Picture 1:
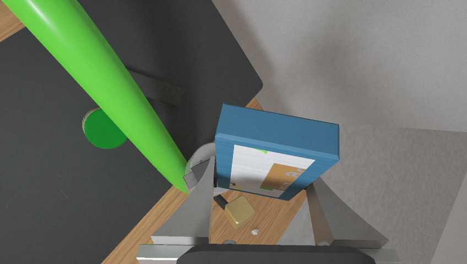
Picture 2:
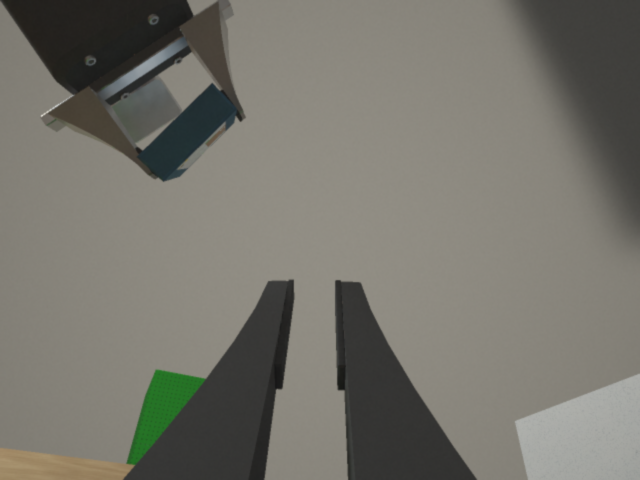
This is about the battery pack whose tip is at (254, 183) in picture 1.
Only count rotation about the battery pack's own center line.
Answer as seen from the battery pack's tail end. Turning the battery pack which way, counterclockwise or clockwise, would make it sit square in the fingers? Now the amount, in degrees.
counterclockwise, 10°
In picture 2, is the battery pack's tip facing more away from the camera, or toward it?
toward
